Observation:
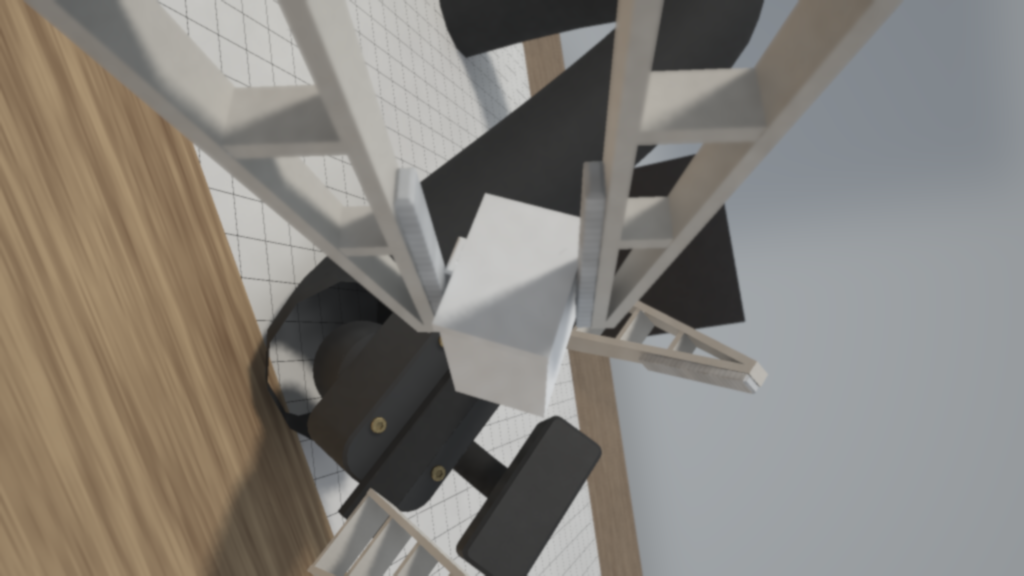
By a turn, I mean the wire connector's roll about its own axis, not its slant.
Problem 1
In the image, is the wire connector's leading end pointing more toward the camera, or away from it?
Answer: away

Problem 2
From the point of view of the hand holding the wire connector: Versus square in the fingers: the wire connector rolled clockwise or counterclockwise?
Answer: clockwise
